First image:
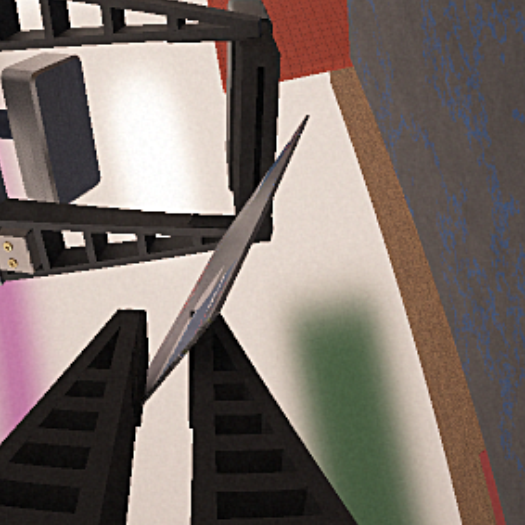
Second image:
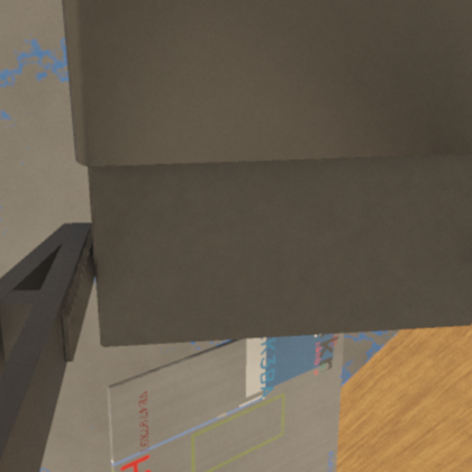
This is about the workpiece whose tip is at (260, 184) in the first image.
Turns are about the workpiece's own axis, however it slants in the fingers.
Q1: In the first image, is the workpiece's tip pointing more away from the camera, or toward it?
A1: away
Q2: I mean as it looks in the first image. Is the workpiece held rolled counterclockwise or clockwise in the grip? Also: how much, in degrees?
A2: clockwise, 28 degrees
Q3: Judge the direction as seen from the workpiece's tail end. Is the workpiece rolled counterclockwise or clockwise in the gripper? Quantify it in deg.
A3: clockwise, 28 degrees
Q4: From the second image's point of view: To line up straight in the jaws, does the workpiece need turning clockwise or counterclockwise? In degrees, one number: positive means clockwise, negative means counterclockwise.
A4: +28
